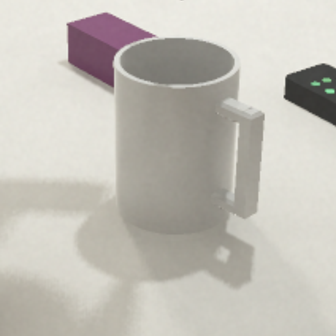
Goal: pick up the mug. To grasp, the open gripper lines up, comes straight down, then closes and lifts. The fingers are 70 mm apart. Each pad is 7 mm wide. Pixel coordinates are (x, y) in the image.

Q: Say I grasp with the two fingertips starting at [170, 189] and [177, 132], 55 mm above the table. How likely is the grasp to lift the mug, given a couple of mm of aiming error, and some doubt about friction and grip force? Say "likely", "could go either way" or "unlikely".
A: likely
